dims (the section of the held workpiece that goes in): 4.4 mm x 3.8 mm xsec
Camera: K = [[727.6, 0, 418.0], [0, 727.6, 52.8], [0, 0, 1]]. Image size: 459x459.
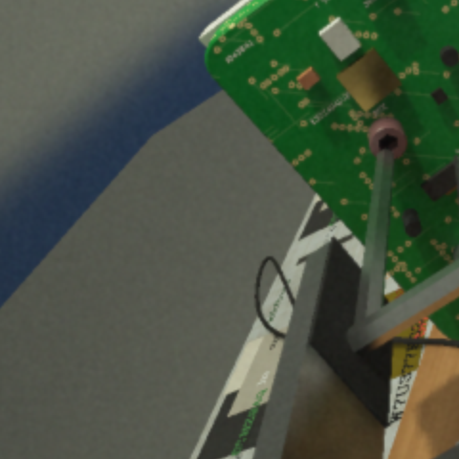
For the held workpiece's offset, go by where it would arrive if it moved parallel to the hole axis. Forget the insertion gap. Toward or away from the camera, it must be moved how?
Toward the camera
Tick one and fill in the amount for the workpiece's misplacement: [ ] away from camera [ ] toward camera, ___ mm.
Away from camera, 2.4 mm
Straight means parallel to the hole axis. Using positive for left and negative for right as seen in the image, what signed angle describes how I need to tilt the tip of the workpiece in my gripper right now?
7°
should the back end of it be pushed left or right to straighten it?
right
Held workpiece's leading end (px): (385, 156)
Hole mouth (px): (388, 144)
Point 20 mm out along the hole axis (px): (396, 180)
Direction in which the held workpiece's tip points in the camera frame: [0.00, -0.27, 0.96]
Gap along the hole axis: 1.4 mm
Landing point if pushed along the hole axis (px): (385, 154)
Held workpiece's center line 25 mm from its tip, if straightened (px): (396, 206)
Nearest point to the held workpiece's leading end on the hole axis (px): (389, 146)
